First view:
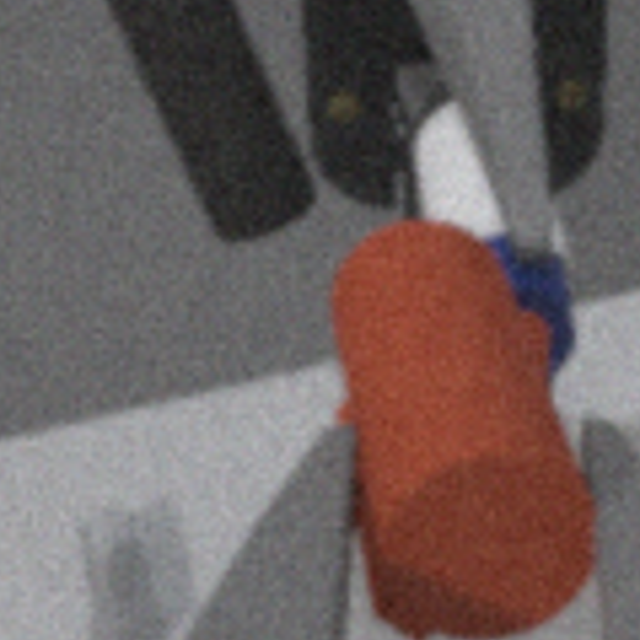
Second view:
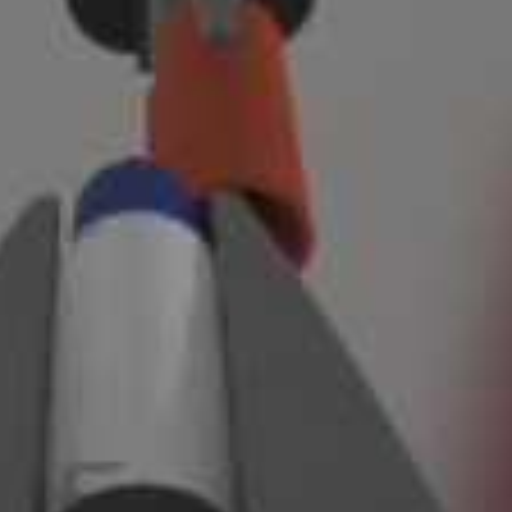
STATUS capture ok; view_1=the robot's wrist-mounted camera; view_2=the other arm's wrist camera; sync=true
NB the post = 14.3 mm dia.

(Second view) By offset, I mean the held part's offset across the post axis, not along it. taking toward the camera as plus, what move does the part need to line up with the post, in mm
+12.0 mm
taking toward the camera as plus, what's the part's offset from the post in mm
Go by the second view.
-12.0 mm
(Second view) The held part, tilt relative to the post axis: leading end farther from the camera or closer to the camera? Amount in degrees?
4° farther
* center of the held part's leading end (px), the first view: (418, 298)
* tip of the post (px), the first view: (526, 376)
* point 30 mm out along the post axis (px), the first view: (566, 545)
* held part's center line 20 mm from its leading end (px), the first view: (448, 400)
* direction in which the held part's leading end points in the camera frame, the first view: [-0.15, -0.39, 0.91]
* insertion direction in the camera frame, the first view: [-0.08, -0.39, 0.92]
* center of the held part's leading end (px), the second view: (236, 242)
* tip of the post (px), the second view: (134, 172)
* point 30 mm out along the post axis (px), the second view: (132, 50)
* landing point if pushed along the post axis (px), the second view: (238, 256)
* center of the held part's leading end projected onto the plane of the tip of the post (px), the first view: (416, 285)
